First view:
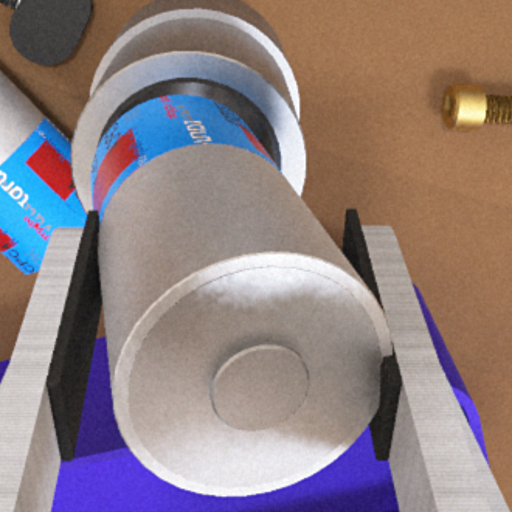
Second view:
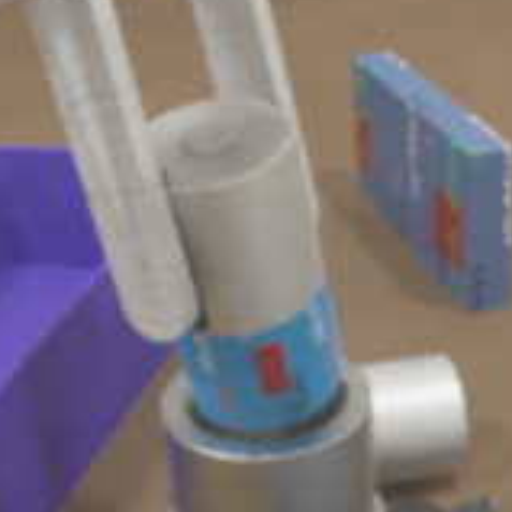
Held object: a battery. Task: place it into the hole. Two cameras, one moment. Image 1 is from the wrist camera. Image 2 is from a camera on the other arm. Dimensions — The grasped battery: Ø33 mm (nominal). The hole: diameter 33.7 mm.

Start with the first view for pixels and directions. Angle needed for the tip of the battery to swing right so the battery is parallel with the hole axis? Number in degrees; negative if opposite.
12
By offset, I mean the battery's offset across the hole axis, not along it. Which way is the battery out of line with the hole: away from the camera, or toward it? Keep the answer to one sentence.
It is out of line away from the camera.
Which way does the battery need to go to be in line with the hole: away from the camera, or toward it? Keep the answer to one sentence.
It needs to go toward the camera.
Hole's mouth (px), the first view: (188, 167)
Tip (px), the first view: (177, 176)
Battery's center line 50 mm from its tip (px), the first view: (236, 327)
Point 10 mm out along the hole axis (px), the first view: (186, 188)
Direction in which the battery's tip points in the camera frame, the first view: [-0.19, -0.31, 0.93]
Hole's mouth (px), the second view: (265, 396)
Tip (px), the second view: (266, 378)
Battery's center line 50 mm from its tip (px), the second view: (221, 188)
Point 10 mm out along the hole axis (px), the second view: (262, 357)
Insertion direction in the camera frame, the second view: [0.08, 0.90, 0.44]
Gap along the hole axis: 3 mm
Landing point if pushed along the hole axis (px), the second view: (267, 391)
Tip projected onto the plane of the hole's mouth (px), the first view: (178, 170)
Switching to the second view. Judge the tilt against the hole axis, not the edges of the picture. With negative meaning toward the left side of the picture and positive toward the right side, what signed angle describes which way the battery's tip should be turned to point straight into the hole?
-7°
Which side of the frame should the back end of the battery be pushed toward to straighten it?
Right
